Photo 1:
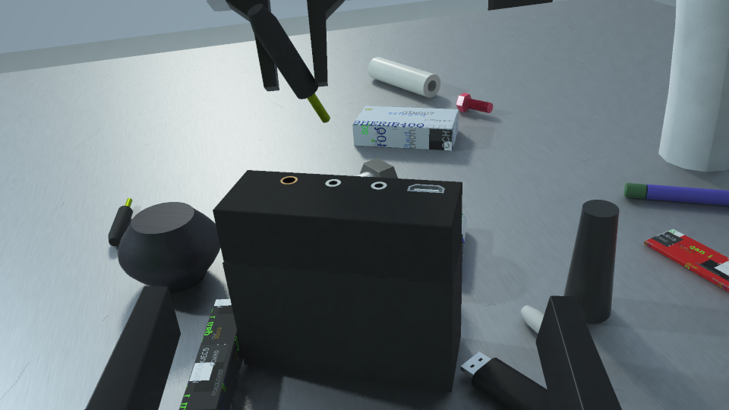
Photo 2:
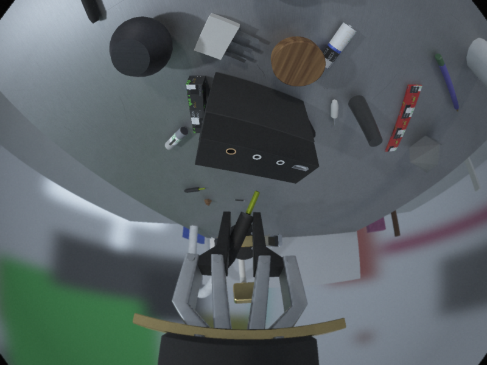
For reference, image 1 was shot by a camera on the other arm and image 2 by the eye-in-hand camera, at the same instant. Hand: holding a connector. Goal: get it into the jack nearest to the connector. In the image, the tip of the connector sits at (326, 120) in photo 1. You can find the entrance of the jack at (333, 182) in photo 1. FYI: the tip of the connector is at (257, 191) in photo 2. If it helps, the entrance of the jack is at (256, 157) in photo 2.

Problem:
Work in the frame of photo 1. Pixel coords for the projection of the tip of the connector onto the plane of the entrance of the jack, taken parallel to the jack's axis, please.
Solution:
(333, 181)
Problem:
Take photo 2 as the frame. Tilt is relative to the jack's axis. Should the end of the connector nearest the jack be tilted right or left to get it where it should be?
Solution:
left
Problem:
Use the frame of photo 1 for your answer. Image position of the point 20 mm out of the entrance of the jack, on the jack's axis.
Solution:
(329, 143)
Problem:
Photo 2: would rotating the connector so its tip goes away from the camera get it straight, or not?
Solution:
yes
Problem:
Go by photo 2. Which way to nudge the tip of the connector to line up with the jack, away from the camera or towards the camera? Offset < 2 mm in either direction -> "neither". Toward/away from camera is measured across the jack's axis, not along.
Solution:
neither
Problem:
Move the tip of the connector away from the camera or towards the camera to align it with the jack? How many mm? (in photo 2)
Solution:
1.3 mm away
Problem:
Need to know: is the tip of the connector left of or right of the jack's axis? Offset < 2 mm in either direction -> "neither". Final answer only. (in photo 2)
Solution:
neither
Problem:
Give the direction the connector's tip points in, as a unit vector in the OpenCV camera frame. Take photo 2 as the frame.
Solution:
[0.40, -0.90, 0.15]
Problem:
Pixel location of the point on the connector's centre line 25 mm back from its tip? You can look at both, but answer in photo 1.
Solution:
(299, 78)
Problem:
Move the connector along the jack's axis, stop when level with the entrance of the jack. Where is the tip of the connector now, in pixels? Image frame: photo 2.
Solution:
(257, 156)
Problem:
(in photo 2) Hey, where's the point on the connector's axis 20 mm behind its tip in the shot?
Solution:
(246, 216)
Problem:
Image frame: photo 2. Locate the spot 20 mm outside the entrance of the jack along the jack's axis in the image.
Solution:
(257, 179)
